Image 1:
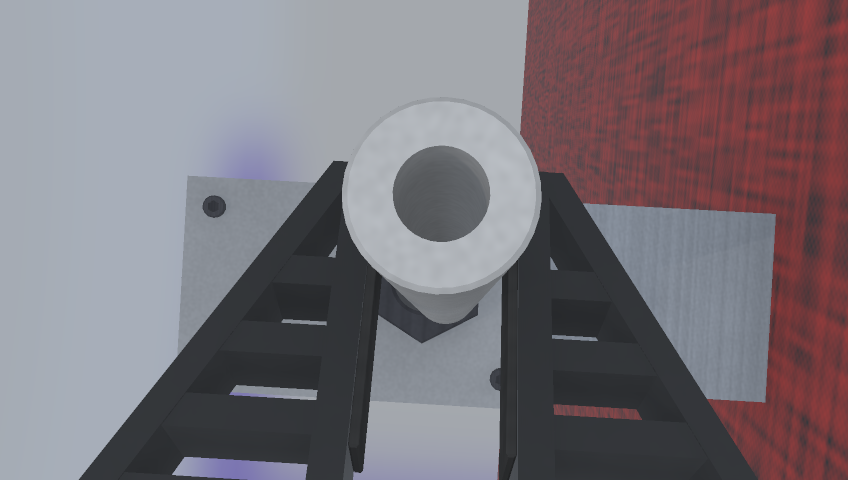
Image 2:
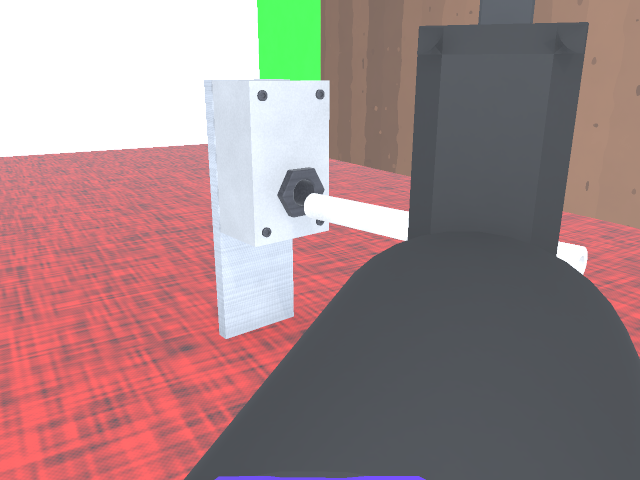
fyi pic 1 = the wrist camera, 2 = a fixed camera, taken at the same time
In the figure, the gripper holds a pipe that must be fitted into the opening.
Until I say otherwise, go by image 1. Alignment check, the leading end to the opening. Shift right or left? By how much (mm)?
left, 3.7 mm
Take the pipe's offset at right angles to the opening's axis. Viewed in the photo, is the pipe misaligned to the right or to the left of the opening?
Right
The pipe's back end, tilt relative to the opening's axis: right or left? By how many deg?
0.0°
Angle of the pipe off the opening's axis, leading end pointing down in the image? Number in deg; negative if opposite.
6.1
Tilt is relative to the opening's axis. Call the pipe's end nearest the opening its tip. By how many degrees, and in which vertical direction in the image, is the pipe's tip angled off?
6.1° down
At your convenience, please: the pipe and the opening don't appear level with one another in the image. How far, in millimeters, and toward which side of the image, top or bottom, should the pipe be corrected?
Toward the top, 1.9 mm
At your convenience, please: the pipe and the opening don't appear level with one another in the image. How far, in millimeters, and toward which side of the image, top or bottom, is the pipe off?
Toward the bottom, 1.9 mm
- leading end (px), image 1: (445, 293)
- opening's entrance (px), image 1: (425, 280)
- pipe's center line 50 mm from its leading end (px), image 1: (444, 272)
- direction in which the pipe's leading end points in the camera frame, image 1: [0.03, 0.11, 0.99]
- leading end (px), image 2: (312, 205)
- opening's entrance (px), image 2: (304, 193)
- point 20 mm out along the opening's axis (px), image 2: (335, 201)
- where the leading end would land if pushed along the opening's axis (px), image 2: (301, 202)
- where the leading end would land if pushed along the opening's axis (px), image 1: (445, 291)
